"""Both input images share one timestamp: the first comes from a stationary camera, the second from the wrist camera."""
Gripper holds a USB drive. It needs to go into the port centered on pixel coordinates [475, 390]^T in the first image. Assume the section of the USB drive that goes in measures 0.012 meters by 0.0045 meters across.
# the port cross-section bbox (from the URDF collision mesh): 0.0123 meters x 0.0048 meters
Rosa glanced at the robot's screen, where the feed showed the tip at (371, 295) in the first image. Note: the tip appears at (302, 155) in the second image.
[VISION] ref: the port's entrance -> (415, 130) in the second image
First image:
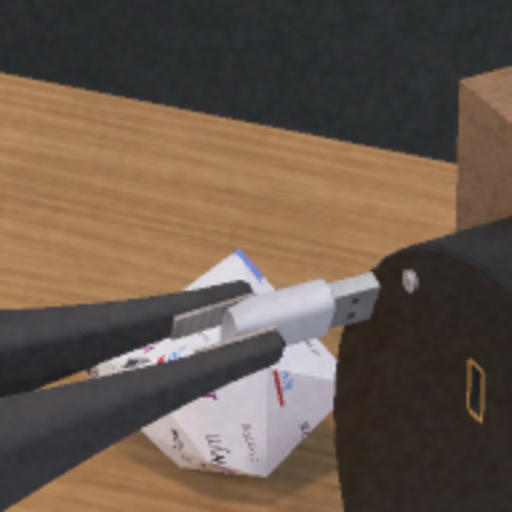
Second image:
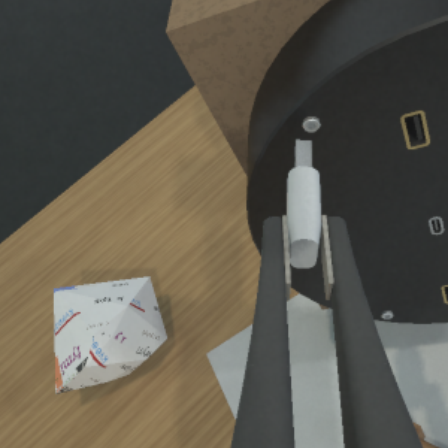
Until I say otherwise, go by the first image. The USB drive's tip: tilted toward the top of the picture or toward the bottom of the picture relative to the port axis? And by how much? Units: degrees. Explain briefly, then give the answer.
Tip at (371, 295)
30 mm back along its center line: (251, 326)
If it were straight, that would be at (253, 331)
The difference has a component of 5.3 px toward the top of the picture
At about 4.52 px/mm, that's 5.3 / 4.52 = 1.2 mm
Its tail end leans asin(1.2 / 30) = 2° that way, so its tip points toward the bottom of the picture
So: Down, 2 degrees
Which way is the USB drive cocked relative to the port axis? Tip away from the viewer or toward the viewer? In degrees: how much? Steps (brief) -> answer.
Tip at (371, 295)
30 mm back along its center line: (251, 326)
If it were straight, that would be at (253, 331)
The difference has a component of 0.6 px away from the viewer
At about 1.76 px/mm, that's 0.6 / 1.76 = 0.3 mm
Its tail end leans asin(0.3 / 30) = 1° that way, so its tip points toward the viewer
So: Toward, 1 degree
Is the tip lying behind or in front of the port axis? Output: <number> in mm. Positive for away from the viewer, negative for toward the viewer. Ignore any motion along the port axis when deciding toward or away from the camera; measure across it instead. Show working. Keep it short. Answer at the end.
The first image: tip at (371, 295), port at (475, 390)
The second image: tip at (302, 155), port at (415, 130)
Let g be the gap along the axis, d the offset away from the first image's camera, and s the offset downward in the first image
s ≈ -27.5 mm
In the first image it looks 15.7 mm out along the axis: 0.9 g + 0.44 d + 0.01 s = 15.7
In the second image it looks -31.9 mm across the axis (right is positive): -0.81 d + 0.59 s = -31.9
Solving: g = 8.3 mm, d = 19.4 mm
So: +19.4
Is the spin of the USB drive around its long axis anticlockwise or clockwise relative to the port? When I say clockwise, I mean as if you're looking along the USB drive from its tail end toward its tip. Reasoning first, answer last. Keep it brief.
Across its tip, its midline runs from (367, 287) to (375, 302)
Matched to the port, that would run from (367, 290) to (376, 300)
So it's rolled about 21° clockwise
So: Clockwise
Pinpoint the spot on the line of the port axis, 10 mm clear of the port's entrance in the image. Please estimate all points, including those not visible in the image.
(437, 403)
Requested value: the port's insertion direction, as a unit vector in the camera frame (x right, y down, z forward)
[0.82, -0.25, 0.52]
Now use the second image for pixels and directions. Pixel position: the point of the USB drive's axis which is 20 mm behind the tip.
(303, 206)
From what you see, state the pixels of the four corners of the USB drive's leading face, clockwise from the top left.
(295, 139), (311, 139), (309, 170), (293, 170)
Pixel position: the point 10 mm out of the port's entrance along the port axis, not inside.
(422, 154)
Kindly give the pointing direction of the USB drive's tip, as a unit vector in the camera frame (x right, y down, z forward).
[0.03, -0.74, 0.67]
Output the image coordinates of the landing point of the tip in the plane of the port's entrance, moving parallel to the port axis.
(301, 136)
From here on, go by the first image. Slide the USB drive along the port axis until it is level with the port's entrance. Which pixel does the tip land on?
(403, 285)
